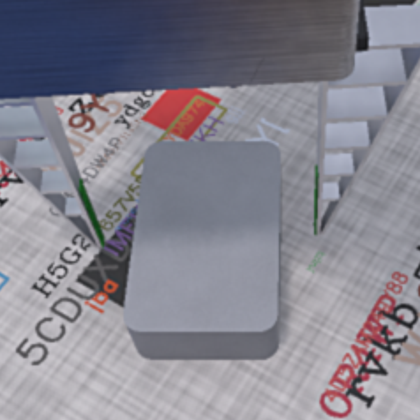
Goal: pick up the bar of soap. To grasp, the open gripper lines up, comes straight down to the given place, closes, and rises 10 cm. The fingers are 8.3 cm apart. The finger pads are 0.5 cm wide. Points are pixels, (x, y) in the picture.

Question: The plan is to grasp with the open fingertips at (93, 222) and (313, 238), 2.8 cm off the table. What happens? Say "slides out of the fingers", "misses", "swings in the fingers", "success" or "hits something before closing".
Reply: misses
